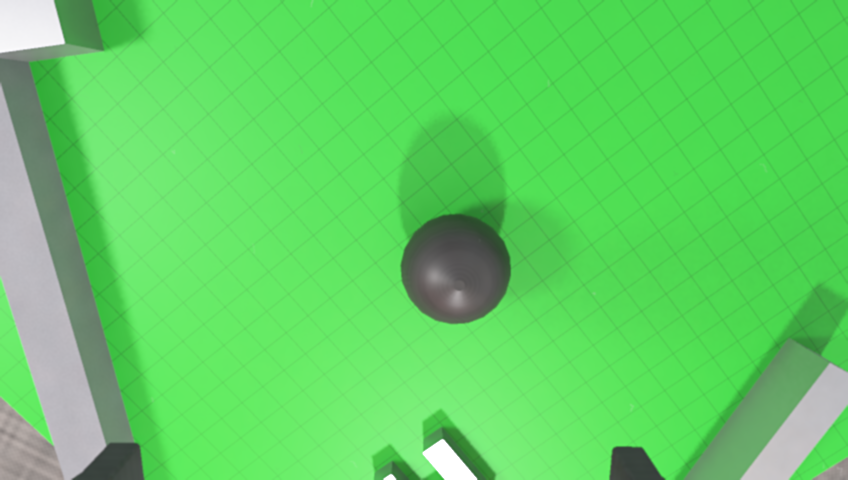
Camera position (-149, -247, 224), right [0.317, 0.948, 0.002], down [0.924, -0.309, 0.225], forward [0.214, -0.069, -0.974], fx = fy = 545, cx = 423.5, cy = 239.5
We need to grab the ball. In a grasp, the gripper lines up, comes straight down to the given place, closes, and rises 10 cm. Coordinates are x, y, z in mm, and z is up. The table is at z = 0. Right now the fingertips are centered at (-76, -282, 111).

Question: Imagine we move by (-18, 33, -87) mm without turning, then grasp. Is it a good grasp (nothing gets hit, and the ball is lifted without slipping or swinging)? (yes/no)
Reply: yes

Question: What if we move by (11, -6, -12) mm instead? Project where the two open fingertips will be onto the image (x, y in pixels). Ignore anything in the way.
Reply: (161, 473) and (579, 476)

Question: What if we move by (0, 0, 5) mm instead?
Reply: (131, 476) and (617, 479)
